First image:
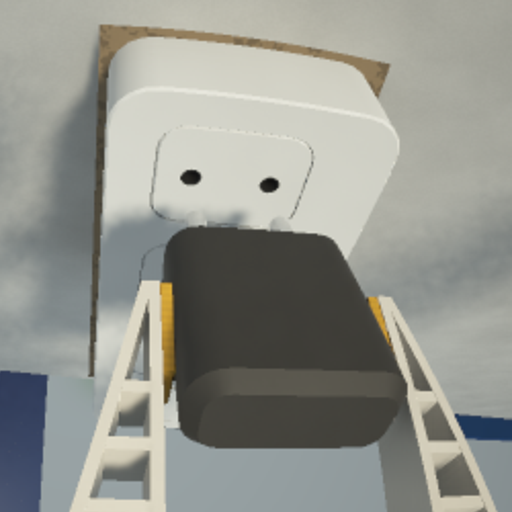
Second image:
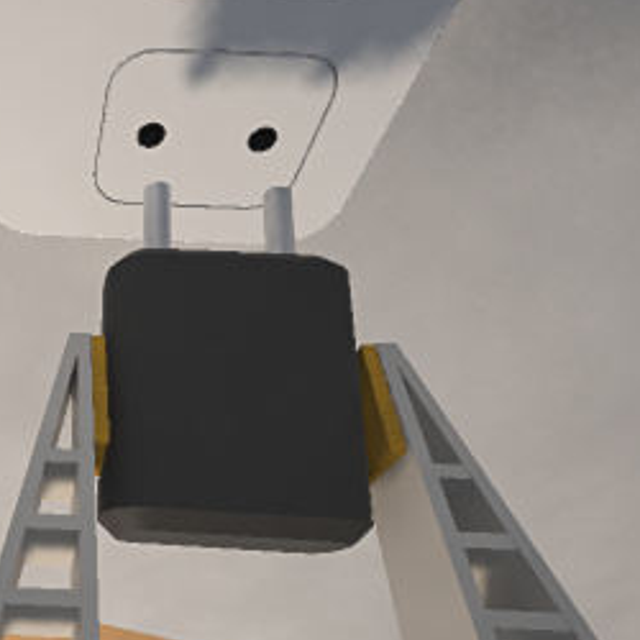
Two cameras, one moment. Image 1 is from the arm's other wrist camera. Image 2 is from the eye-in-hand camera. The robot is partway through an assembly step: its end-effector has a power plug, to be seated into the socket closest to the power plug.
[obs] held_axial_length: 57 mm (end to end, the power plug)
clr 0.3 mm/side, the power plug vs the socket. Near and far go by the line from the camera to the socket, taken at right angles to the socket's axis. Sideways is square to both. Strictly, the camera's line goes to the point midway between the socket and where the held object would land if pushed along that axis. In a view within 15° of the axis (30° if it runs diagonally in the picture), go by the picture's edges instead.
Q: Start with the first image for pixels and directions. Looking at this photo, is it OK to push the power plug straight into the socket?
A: Not yet. Swing the power plug's back end 5° left and 13° away from the camera, pivoting on its tip. Then guide it straight in.
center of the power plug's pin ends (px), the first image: (237, 220)
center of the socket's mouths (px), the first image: (230, 181)
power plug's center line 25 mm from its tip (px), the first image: (261, 289)
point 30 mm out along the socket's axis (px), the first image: (247, 278)
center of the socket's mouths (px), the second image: (206, 137)
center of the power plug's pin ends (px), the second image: (216, 190)
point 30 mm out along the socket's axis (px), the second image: (228, 264)
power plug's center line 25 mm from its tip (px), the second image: (221, 331)
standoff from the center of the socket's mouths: 1.34 cm
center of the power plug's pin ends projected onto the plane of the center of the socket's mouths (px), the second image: (207, 138)
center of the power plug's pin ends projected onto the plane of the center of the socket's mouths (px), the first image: (230, 180)
